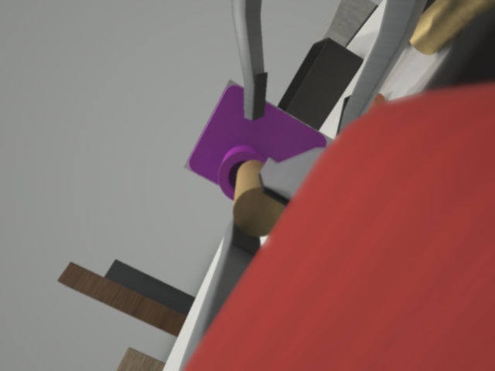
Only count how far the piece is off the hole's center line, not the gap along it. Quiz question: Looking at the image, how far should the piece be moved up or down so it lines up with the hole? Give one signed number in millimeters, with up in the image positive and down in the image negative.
-3.0 mm

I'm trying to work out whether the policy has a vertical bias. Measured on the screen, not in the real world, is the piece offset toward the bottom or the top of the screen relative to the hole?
Top

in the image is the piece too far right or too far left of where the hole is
too far right

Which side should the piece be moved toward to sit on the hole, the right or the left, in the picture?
left

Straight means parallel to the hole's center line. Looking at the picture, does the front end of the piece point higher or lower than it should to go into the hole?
higher

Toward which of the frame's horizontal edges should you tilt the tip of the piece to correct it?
Toward the bottom edge
